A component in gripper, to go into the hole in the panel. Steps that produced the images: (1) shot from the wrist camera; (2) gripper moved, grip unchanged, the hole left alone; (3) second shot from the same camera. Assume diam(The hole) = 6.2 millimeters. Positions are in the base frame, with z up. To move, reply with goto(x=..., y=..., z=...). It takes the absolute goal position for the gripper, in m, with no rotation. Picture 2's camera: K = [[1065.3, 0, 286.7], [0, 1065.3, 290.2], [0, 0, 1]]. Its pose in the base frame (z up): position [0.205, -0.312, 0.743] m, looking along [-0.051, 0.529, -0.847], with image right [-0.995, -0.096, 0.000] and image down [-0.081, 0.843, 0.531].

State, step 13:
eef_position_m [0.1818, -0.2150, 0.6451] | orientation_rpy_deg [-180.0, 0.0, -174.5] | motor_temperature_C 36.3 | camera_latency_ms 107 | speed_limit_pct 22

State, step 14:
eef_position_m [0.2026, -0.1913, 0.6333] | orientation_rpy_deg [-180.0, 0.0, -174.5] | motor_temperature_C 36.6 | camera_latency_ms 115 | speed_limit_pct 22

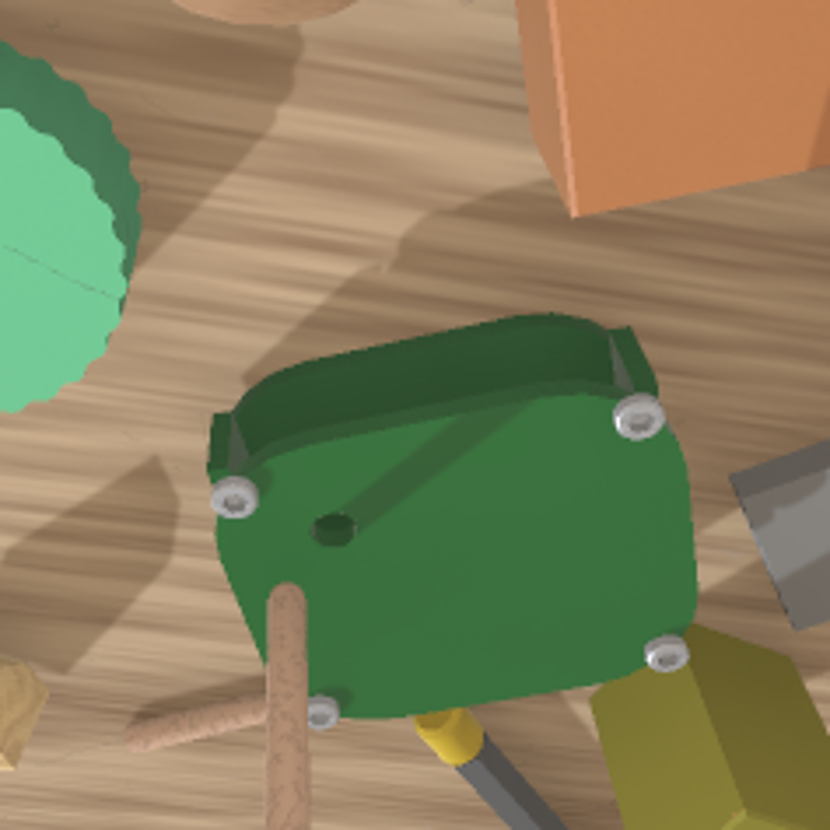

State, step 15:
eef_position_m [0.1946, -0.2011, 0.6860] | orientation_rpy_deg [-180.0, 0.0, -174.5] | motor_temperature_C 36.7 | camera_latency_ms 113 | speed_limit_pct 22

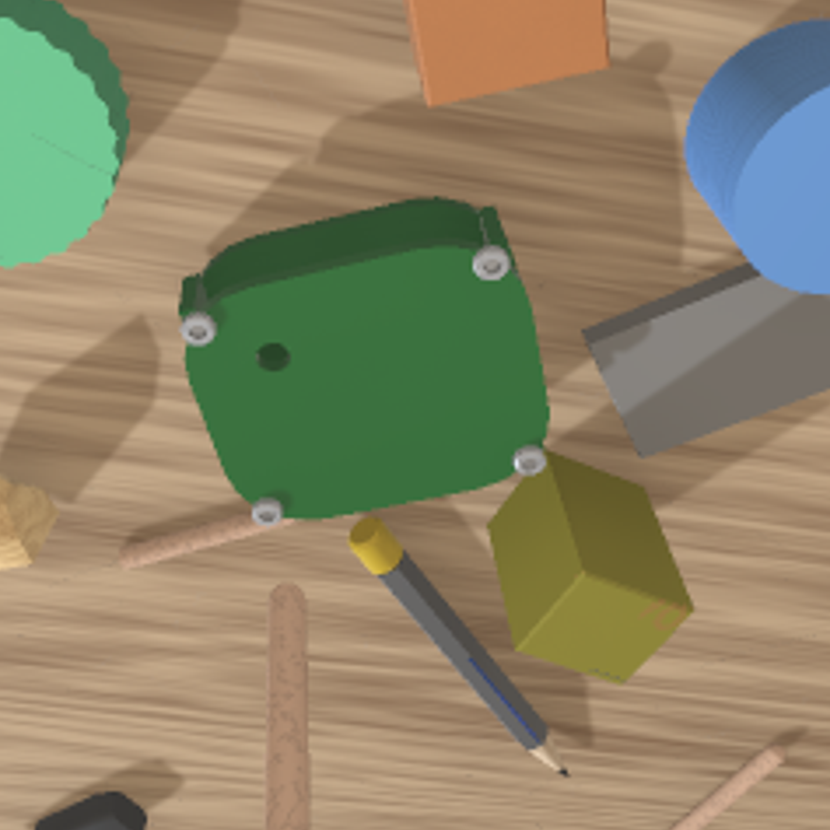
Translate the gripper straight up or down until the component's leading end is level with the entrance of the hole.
goto(x=0.1946, y=-0.2011, z=0.6299)
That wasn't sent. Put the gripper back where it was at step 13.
goto(x=0.1818, y=-0.2150, z=0.6451)
